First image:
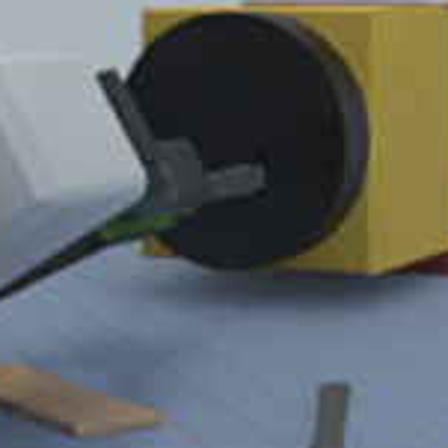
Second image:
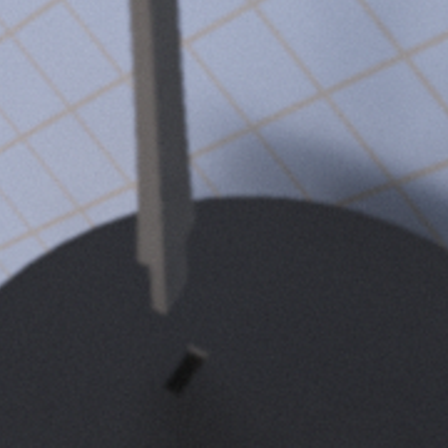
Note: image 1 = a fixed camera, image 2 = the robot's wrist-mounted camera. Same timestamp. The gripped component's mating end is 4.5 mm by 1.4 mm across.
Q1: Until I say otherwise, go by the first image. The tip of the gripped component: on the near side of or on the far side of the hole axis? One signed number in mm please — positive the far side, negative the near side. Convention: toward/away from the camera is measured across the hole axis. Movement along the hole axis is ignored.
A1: -2.4

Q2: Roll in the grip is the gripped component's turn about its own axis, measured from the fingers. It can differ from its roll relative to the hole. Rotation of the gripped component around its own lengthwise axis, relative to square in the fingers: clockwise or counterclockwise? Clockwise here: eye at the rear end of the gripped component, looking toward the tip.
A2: Clockwise

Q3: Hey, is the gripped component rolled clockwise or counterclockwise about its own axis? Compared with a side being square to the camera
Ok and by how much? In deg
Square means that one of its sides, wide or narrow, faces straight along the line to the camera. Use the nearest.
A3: Hard to tell from this view: probably between 25° clockwise and 18° counterclockwise. A closer look or another angle would help.
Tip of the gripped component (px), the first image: (261, 176)
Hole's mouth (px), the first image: (261, 163)
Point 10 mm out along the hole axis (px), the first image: (243, 166)
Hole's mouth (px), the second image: (184, 370)
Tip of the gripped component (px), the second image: (170, 296)
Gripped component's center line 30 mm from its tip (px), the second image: (157, 55)
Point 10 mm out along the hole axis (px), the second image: (180, 299)
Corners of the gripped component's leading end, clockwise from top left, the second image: (174, 277), (187, 282), (166, 315), (153, 310)
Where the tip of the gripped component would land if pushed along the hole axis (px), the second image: (172, 338)
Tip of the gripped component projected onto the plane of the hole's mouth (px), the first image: (272, 174)

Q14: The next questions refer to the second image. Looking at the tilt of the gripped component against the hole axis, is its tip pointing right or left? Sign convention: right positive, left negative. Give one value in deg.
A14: 0
